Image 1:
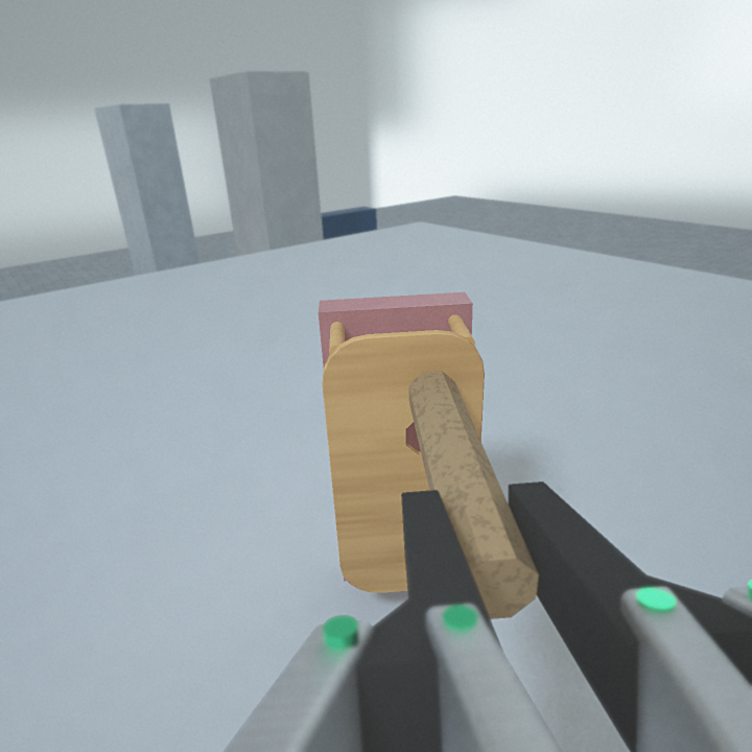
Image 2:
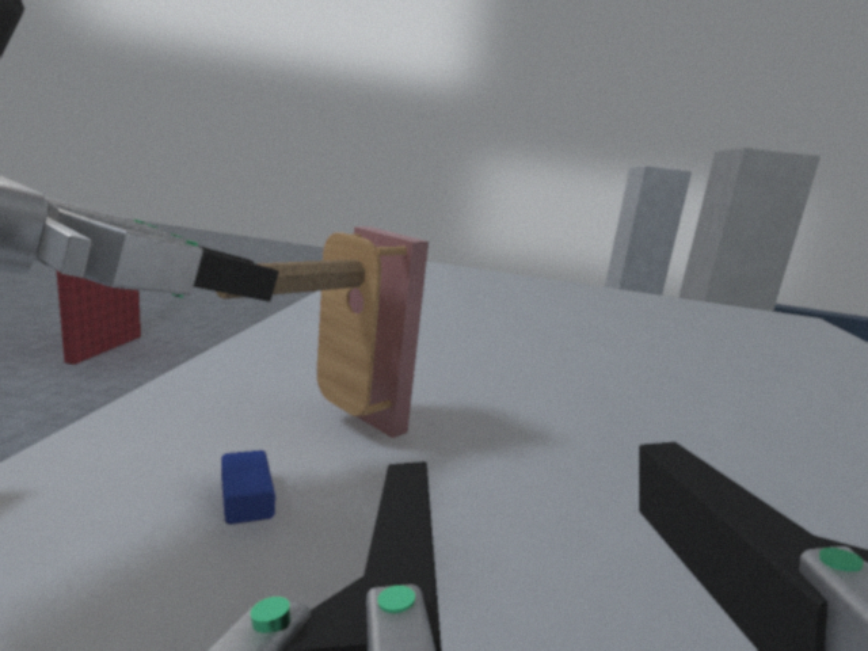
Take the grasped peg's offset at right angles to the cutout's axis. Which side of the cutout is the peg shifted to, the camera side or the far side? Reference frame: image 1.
The camera side, 17 mm.
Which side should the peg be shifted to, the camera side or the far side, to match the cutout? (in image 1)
The far side, 17 mm.
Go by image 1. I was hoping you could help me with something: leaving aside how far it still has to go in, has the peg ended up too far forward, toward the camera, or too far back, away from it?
forward
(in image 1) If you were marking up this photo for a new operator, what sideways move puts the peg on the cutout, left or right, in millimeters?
Left, 5 mm
